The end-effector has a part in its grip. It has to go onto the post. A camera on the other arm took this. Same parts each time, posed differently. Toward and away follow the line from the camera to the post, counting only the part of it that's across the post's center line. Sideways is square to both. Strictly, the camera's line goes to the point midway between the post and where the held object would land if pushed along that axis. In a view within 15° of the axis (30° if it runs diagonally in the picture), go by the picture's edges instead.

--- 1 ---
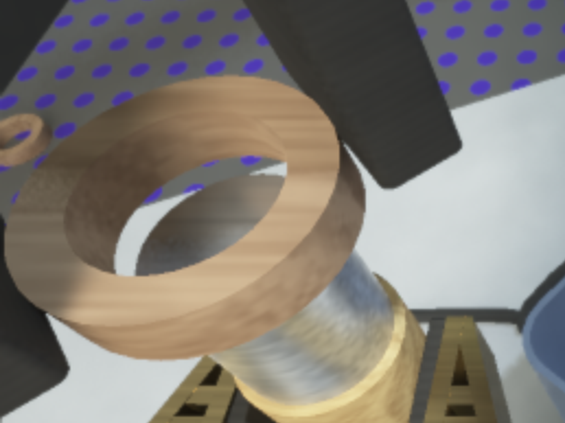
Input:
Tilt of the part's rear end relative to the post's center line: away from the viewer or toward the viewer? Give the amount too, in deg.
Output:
0.0°

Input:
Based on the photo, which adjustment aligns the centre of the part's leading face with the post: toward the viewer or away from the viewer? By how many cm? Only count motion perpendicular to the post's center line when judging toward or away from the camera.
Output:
0.00 cm
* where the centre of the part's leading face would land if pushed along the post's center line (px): (233, 245)
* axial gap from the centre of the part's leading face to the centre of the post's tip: 0.28 cm

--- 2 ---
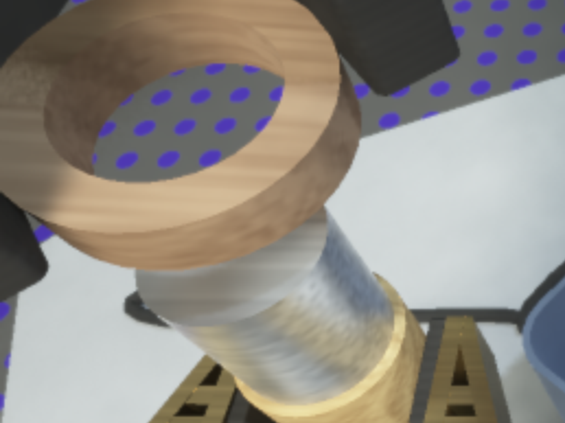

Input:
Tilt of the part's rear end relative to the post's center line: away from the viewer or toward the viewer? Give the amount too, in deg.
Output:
7.4° toward

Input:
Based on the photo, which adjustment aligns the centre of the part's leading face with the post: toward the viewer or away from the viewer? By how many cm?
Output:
0.40 cm toward
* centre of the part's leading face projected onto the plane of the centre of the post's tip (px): (254, 198)
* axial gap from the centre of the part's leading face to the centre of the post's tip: 0.97 cm
